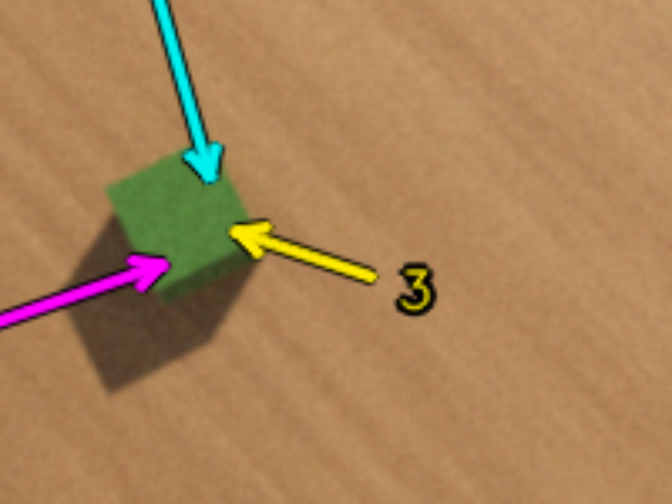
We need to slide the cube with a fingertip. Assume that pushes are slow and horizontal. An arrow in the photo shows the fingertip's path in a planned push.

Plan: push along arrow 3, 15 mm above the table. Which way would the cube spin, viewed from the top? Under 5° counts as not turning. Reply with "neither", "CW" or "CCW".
neither
